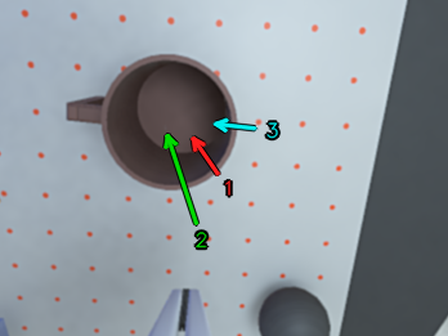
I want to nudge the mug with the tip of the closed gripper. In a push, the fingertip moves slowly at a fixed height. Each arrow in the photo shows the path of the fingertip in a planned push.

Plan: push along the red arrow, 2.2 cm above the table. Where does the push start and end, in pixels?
From (217, 173) to (193, 138)

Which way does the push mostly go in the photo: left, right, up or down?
up

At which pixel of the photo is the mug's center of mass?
(170, 114)

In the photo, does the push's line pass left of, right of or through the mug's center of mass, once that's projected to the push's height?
Through it

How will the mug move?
It slides along with almost no turn.
